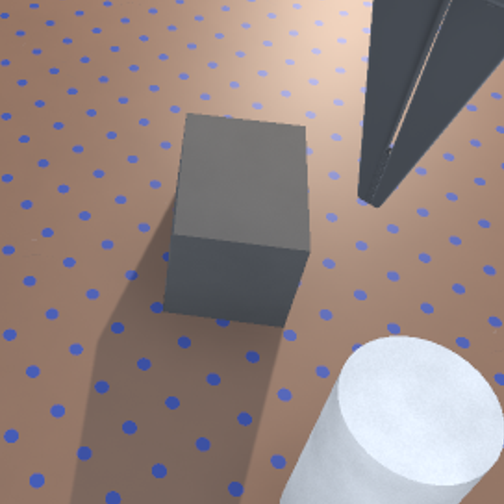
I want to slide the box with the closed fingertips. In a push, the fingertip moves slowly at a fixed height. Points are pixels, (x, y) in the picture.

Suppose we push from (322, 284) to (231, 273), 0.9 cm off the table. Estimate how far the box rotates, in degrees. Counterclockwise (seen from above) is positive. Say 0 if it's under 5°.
-32
